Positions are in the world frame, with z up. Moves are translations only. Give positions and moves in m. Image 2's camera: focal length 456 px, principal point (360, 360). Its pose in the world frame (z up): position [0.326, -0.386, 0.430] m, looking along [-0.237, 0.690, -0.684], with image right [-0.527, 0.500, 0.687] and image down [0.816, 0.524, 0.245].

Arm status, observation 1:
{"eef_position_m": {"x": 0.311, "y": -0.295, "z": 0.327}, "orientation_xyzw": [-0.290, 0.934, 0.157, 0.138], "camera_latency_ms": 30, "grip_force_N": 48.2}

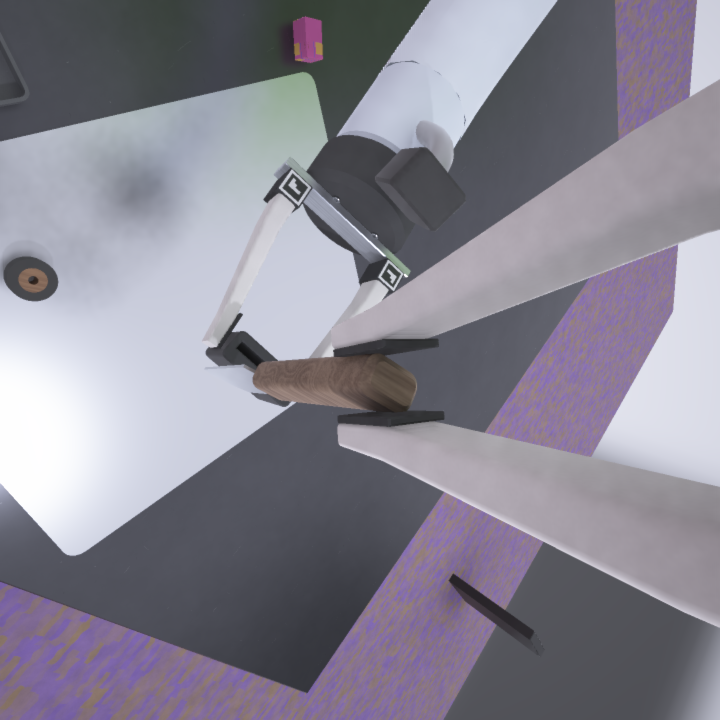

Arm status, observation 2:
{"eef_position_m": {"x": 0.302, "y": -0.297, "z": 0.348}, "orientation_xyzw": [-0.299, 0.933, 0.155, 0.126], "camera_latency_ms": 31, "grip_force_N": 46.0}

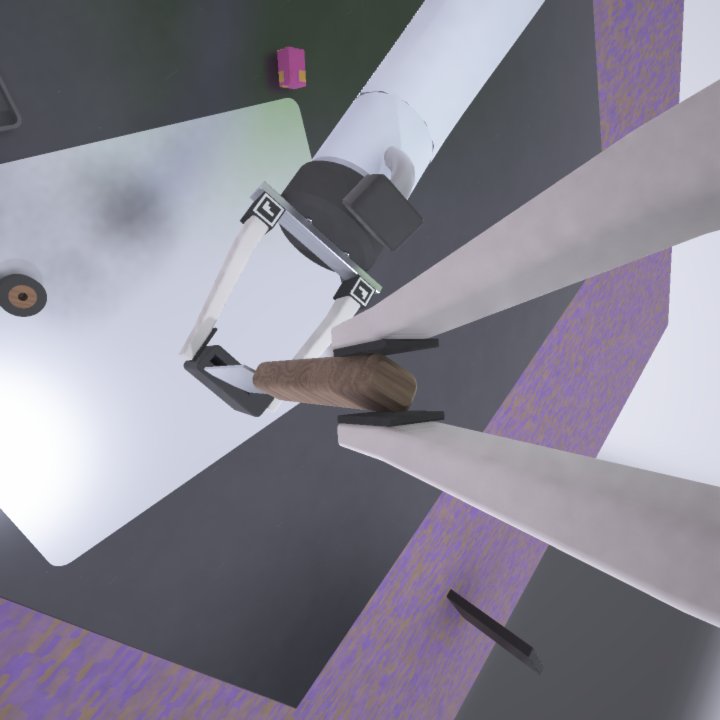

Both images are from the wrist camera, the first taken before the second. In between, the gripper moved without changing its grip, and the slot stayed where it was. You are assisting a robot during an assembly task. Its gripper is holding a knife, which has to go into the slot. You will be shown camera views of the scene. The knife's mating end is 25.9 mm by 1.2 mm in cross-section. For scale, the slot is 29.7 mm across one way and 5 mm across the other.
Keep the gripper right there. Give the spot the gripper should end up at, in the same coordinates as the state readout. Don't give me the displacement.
{"x": 0.302, "y": -0.297, "z": 0.348}
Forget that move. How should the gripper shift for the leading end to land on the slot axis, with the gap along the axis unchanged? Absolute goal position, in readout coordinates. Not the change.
{"x": 0.294, "y": -0.289, "z": 0.350}
